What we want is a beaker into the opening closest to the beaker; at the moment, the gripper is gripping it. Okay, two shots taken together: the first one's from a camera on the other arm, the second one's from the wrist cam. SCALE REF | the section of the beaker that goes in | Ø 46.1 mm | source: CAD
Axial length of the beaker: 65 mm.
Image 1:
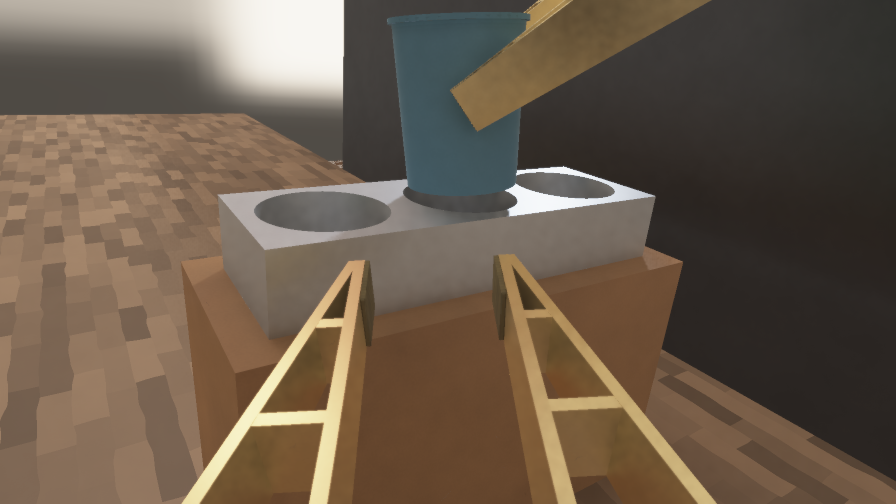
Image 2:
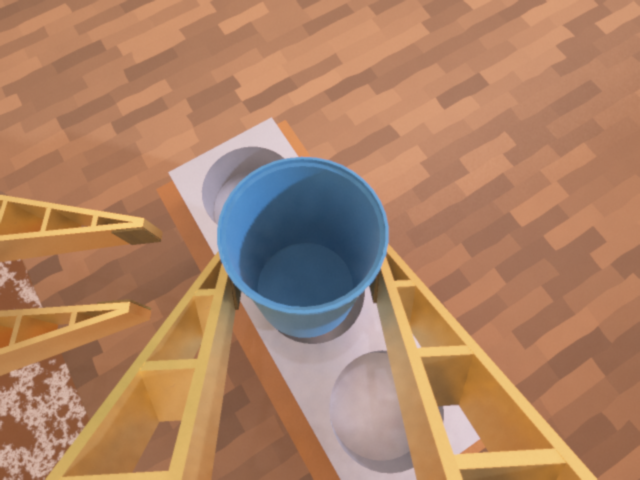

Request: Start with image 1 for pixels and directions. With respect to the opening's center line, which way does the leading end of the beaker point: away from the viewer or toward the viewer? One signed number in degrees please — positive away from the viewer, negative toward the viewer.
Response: -1
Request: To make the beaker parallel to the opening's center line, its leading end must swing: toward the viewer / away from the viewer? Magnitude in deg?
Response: 1° away
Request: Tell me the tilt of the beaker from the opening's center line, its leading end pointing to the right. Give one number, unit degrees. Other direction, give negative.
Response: +6
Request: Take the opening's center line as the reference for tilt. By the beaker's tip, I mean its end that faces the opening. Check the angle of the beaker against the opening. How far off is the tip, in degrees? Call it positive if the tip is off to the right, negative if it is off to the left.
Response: +6°
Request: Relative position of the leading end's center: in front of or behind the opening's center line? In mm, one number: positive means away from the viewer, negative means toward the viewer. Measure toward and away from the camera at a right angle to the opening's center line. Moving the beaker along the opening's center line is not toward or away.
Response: -3
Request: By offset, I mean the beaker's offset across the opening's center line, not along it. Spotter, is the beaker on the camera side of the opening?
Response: Yes
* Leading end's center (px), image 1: [461, 182]
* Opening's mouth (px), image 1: [460, 195]
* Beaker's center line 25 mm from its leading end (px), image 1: [460, 122]
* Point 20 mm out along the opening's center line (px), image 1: [464, 149]
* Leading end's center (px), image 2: [305, 287]
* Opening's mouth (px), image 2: [312, 290]
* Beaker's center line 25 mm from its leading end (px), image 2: [304, 269]
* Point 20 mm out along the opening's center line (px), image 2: [311, 281]
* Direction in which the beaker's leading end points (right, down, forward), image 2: [-0.01, 0.40, 0.92]
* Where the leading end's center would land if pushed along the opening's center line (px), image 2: [305, 290]
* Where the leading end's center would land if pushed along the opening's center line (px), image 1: [460, 197]
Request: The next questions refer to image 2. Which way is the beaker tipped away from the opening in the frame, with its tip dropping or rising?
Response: dropping
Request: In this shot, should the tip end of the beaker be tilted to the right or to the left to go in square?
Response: It should be tilted to the right.
